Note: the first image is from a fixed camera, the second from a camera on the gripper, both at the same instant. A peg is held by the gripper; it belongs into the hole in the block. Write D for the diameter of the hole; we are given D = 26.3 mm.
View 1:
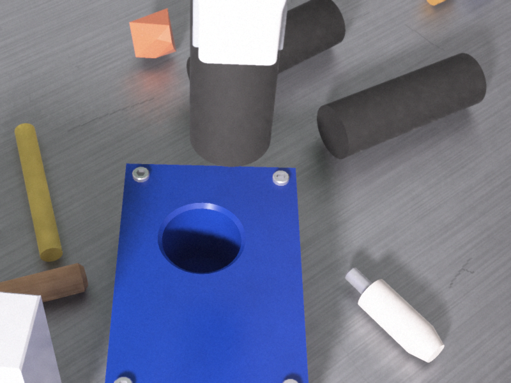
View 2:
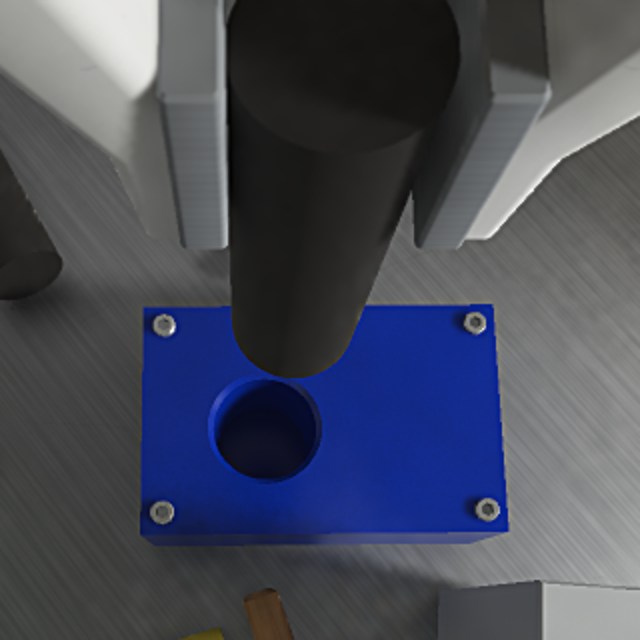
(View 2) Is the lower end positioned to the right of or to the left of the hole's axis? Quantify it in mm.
2.3 mm right

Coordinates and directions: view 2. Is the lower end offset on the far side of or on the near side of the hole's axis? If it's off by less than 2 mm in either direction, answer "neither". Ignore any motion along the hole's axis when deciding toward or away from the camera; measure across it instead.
Far side

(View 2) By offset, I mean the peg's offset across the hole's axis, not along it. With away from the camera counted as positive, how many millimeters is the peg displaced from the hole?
7.9 mm
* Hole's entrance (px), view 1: [201, 237]
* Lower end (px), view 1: [230, 136]
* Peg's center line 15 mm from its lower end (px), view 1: [232, 98]
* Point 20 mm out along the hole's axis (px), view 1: [202, 199]
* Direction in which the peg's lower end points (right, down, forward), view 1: [-0.06, 0.63, 0.78]
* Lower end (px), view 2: [292, 319]
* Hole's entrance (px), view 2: [264, 427]
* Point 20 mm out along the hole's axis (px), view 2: [267, 406]
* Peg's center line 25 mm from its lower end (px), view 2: [304, 257]
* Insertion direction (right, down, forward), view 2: [0.00, 0.17, 0.98]
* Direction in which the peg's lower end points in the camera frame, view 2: [0.00, 0.17, 0.98]
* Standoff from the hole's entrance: 53.6 mm
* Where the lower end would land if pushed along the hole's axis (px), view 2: [278, 399]
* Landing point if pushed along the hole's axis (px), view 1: [224, 246]

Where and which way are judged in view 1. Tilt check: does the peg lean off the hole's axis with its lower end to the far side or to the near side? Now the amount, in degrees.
0.0°

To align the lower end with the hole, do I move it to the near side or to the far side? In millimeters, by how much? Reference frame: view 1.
3.4 mm to the far side

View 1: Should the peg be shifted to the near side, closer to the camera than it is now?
No
